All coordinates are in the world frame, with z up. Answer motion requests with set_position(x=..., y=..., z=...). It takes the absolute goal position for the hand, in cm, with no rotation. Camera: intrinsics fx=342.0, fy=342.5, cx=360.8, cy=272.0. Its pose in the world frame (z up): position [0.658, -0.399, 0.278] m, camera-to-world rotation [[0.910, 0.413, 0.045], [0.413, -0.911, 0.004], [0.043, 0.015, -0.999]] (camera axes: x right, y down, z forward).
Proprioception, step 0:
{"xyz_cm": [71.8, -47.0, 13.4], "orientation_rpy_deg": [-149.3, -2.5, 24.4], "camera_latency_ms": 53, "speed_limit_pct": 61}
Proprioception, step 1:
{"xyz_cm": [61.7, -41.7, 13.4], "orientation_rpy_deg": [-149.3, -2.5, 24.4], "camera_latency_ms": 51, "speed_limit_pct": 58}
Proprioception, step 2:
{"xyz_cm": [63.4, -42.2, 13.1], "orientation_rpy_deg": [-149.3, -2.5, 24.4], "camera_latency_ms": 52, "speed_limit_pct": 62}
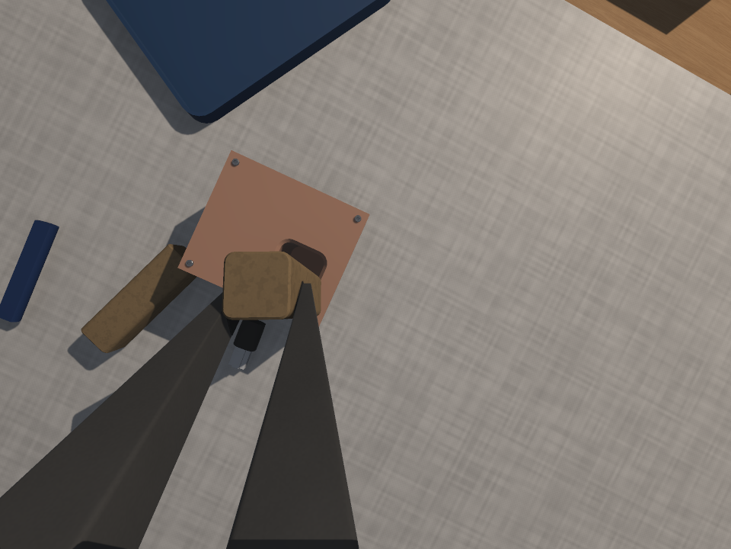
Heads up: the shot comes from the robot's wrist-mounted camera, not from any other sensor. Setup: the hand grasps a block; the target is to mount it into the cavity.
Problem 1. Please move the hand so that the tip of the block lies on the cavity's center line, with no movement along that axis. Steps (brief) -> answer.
Now at [63.4, -42.2, 13.1]
Move by [-1.0, 1.3, 0.0]
x: 63.4 - 1.0 = 62.4
y: -42.2 + 1.3 = -40.9
z: 13.1 + 0.0 = 13.1
Answer: set_position(x=62.4, y=-40.9, z=13.1)
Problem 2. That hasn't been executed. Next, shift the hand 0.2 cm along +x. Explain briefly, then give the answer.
Now at [63.4, -42.2, 13.1]
Move by [0.2, 0.0, 0.0]
x: 63.4 + 0.2 = 63.6
y: -42.2 + 0.0 = -42.2
z: 13.1 + 0.0 = 13.1
Answer: set_position(x=63.6, y=-42.2, z=13.1)
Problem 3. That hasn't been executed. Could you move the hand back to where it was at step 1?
set_position(x=61.7, y=-41.7, z=13.4)
